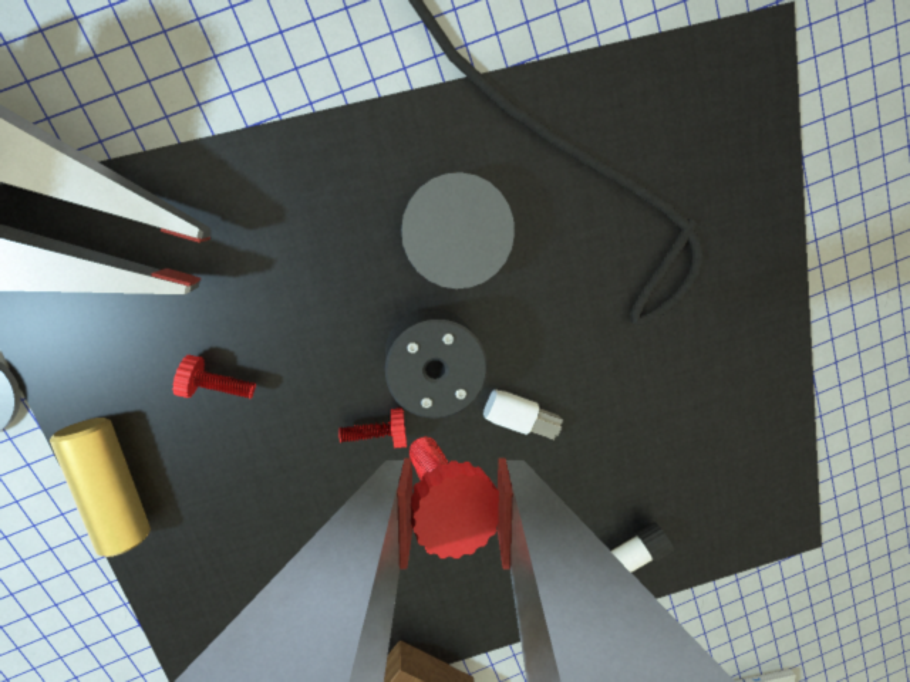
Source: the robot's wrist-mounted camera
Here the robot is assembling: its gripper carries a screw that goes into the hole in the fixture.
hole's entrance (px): [435, 370]
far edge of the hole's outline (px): [437, 379]
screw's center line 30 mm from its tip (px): [456, 512]
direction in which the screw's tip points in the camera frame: [-0.29, -0.22, 0.93]
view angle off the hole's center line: 18°
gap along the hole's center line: 88 mm
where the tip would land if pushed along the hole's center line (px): [409, 360]

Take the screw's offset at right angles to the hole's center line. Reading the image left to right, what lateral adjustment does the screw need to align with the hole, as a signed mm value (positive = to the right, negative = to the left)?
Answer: +10 mm

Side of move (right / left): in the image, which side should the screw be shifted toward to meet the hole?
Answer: Right

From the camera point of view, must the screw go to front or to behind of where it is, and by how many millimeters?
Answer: To behind, 7 mm

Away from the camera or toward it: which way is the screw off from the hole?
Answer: toward
